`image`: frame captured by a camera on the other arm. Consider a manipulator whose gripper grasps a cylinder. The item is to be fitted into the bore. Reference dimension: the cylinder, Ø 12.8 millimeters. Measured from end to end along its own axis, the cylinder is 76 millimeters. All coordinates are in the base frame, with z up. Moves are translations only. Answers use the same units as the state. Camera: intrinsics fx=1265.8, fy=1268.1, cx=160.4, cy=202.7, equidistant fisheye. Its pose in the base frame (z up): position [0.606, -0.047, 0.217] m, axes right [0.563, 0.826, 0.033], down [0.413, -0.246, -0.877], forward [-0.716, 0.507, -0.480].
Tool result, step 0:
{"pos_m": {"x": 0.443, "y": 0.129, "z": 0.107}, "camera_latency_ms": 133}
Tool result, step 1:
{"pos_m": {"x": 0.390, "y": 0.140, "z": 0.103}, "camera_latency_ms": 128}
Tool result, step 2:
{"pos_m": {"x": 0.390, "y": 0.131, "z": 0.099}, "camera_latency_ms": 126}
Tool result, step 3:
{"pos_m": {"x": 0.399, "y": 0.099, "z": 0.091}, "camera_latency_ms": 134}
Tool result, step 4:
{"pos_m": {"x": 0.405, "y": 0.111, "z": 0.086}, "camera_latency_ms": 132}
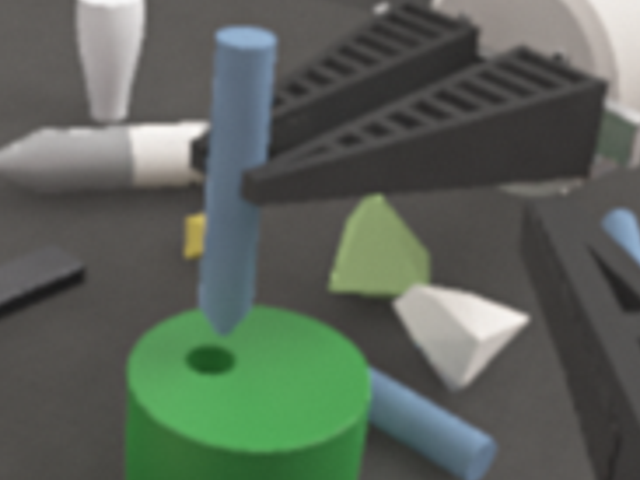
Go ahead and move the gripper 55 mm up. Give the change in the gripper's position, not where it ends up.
{"x": 0.000, "y": 0.000, "z": 0.055}
